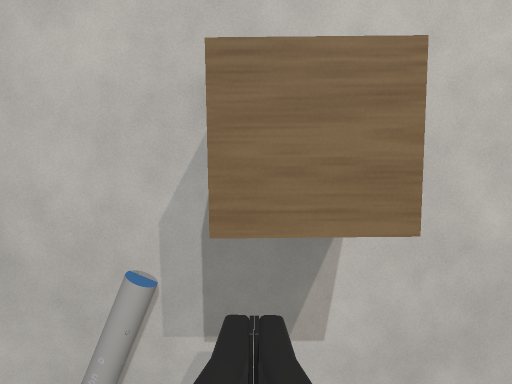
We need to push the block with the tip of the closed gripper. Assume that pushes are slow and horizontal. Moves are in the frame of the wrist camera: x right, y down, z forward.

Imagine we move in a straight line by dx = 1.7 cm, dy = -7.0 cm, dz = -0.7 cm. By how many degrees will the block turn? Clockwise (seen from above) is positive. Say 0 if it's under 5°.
0

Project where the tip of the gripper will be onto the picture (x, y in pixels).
[299, 158]

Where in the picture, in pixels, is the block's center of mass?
[299, 144]

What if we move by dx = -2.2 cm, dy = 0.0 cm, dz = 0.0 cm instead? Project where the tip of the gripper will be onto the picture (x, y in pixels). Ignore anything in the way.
[197, 339]

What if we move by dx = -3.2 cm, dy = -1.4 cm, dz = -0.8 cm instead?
[165, 311]
